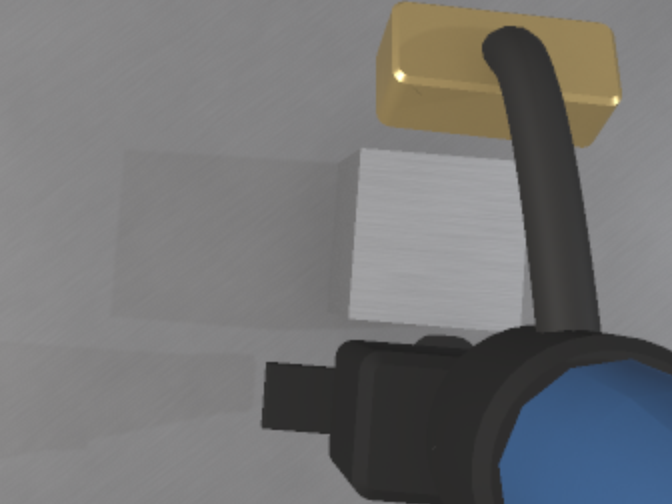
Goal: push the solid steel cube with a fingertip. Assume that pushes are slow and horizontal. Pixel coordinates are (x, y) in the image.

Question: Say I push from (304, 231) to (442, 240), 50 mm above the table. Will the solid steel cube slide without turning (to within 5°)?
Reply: Yes
